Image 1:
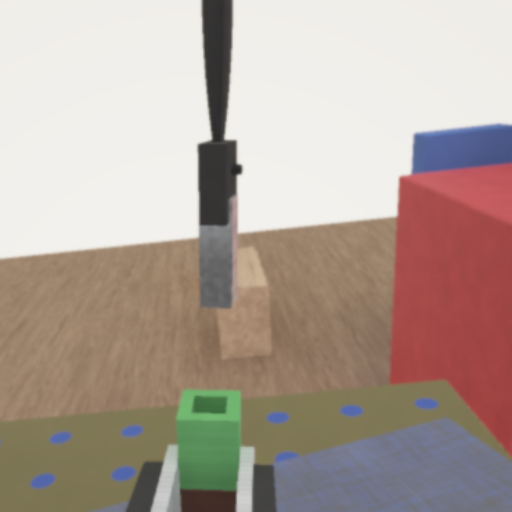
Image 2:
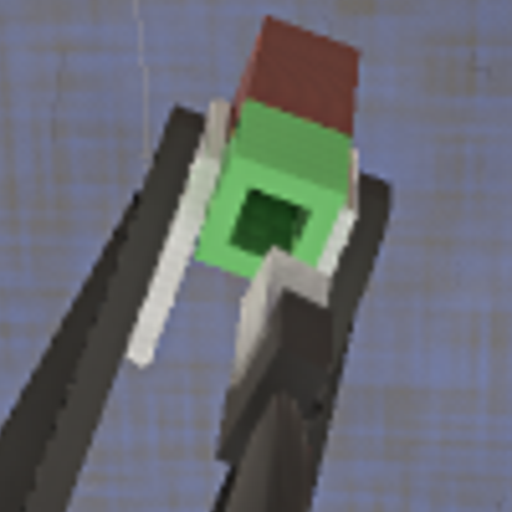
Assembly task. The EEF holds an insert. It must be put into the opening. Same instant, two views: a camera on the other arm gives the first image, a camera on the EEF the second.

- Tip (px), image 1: (218, 303)
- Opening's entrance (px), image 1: (209, 404)
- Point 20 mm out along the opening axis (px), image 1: (206, 277)
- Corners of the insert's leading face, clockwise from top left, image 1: (206, 298), (236, 299), (231, 309), (200, 307)
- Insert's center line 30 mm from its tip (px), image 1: (218, 63)
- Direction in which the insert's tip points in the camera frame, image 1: [0.01, 0.90, 0.44]
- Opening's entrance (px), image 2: (269, 227)
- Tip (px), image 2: (286, 285)
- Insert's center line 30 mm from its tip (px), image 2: (265, 480)
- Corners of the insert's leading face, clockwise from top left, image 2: (272, 244), (329, 273), (300, 325), (243, 298)
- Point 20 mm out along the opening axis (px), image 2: (249, 339)
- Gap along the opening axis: 15.3 mm
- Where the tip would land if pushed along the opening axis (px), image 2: (298, 203)
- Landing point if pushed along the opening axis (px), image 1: (220, 396)

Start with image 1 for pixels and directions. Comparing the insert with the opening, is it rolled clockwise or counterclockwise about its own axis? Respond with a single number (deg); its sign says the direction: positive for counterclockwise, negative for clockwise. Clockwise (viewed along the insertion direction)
-7

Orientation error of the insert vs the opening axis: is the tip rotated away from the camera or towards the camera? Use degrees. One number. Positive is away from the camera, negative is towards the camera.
-2

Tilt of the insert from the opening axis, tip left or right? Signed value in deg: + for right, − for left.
-1

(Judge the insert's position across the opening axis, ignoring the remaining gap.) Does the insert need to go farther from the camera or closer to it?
Closer to the camera, by 2.5 mm.

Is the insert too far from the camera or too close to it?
Too far from the camera, by 2.5 mm.

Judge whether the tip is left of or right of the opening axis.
Right

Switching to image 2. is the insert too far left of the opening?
no

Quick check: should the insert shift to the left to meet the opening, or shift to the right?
It should shift to the left.
